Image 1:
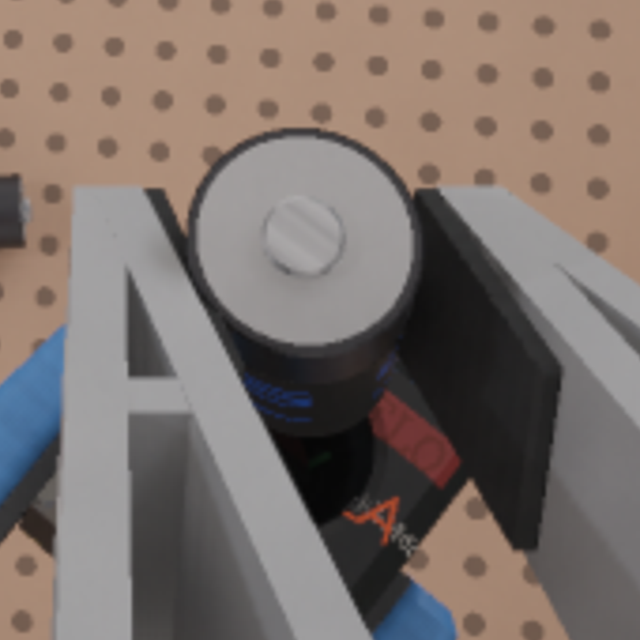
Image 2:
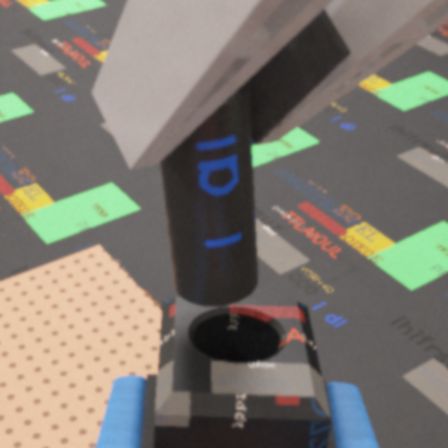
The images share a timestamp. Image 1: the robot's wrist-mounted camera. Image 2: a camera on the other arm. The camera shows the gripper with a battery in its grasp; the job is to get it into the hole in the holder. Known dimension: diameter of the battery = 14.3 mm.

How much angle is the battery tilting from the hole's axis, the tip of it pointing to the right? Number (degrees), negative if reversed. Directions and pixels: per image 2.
6
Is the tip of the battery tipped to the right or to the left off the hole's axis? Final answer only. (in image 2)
Right
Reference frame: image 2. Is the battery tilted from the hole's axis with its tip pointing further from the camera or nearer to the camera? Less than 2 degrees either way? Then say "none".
Further
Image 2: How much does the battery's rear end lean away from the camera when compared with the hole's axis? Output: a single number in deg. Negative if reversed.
-6
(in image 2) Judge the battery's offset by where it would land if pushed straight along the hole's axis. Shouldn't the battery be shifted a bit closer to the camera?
Yes
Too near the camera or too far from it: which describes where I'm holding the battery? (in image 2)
Too far from it.
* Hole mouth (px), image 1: (287, 439)
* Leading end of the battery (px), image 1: (303, 348)
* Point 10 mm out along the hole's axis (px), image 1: (306, 426)
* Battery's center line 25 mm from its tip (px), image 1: (303, 301)
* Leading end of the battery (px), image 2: (216, 281)
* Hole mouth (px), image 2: (237, 333)
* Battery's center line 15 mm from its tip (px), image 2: (210, 206)
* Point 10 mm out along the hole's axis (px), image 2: (241, 282)
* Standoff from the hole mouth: 6.5 mm
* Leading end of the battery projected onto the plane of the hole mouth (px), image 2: (214, 314)
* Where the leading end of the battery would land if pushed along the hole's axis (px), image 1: (291, 359)
